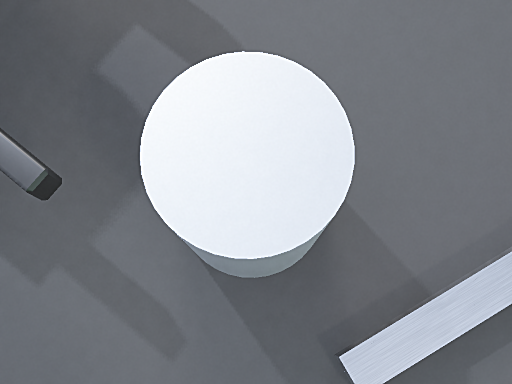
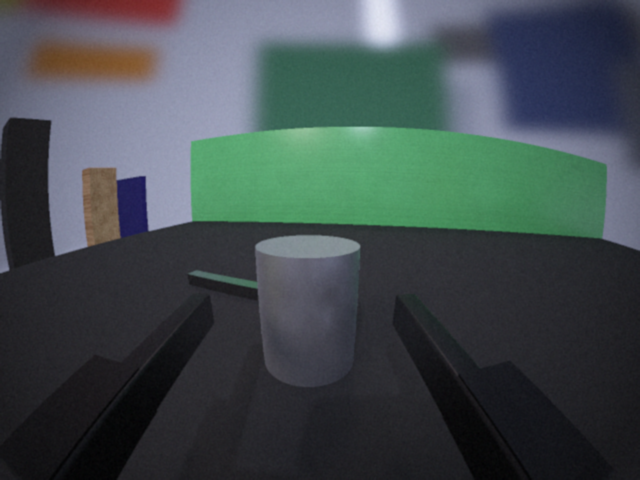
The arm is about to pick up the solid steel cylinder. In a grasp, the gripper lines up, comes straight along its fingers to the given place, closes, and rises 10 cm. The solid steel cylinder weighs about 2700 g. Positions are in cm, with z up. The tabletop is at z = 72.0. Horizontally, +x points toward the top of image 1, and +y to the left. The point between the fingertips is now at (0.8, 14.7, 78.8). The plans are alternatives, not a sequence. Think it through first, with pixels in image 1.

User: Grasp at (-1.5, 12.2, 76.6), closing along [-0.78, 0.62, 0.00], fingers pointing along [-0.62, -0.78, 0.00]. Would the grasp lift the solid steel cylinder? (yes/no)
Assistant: Open fingertips: (137, 245) and (285, 69)
Their height above the table: 4.6 cm
Way in: clear.
The fingers overlap it by 1.7 cm from their tips.
They meet a corner or a slope.
That's too steep for friction to hold.
Answer: no

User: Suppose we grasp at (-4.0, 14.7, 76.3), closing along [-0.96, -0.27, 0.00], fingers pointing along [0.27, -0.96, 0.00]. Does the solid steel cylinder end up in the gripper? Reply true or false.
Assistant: Open fingertips: (123, 110) and (180, 333)
Their height above the table: 4.3 cm
Way in: clear.
Between the pads: nothing. They close 0.7 cm short of it.
Answer: false
